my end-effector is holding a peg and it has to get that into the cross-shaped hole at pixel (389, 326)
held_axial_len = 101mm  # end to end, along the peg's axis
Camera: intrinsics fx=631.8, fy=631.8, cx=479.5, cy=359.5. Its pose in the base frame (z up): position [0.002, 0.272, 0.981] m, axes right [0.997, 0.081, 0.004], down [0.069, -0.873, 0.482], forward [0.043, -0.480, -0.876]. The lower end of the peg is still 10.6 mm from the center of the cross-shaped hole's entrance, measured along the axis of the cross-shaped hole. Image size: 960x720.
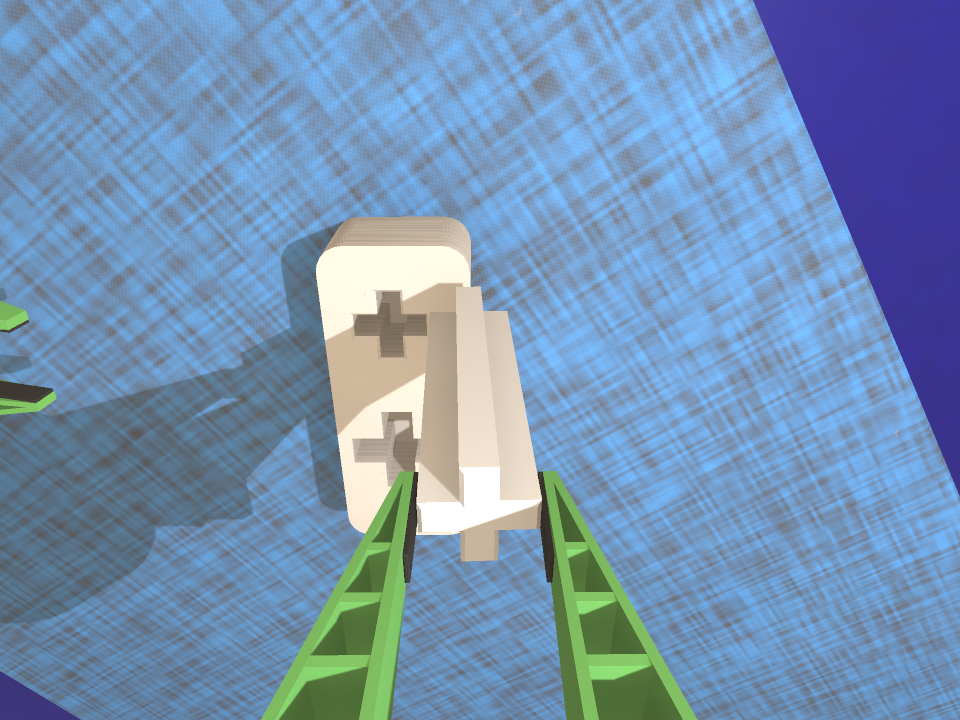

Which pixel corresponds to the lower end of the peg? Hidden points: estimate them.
[468, 321]
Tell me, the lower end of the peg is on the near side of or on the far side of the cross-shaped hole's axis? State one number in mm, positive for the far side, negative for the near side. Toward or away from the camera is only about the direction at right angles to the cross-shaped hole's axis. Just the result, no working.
-12.4
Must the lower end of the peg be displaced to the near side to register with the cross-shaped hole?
No
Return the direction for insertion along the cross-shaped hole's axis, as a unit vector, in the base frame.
[0.00, 0.00, -1.00]
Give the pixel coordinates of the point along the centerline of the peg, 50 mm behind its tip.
[472, 395]
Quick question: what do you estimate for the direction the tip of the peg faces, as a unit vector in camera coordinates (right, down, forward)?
[-0.04, -0.49, 0.87]
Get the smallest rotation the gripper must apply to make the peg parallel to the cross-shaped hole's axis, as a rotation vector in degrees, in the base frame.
[0, -2, 0]
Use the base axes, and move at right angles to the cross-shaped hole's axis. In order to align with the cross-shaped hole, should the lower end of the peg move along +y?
No
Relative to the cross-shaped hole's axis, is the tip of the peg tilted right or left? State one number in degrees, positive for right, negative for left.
-2
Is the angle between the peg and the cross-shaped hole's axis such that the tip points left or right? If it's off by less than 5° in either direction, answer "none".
none
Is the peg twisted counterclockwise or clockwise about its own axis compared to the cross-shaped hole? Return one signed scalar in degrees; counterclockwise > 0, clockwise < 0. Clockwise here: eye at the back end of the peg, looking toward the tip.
0
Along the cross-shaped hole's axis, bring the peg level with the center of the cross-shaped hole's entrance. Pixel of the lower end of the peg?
[468, 309]
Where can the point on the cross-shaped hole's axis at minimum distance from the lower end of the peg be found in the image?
[386, 339]
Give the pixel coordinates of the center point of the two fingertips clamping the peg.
[478, 484]
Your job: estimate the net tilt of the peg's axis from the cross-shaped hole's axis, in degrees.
2°
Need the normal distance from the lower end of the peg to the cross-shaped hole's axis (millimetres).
30.9 mm
